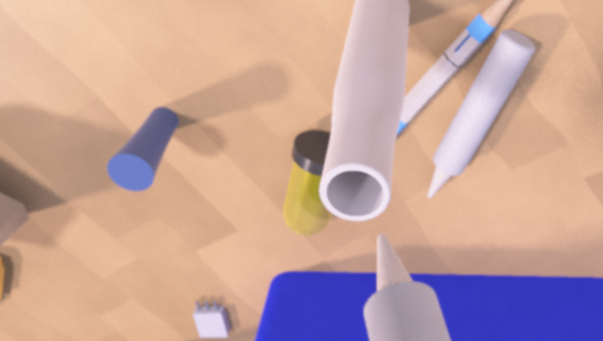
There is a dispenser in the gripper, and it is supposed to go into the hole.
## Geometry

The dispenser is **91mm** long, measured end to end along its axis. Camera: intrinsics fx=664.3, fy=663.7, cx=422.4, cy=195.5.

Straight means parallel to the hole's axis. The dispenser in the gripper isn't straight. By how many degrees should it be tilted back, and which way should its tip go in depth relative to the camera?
5°, tip away from the camera
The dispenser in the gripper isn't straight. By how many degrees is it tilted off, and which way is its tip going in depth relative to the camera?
5°, tip toward the camera
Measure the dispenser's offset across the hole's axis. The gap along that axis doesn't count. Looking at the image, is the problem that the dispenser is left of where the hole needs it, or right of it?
It's right of it.
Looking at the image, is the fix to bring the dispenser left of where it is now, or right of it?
The fix is to bring it left.
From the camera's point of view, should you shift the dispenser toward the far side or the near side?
The far side
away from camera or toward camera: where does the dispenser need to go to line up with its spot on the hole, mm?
away from camera, 1.5 mm
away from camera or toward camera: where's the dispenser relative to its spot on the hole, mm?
toward camera, 1.5 mm
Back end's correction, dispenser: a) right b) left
b
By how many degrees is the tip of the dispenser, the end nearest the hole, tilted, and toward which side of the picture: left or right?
15° to the left
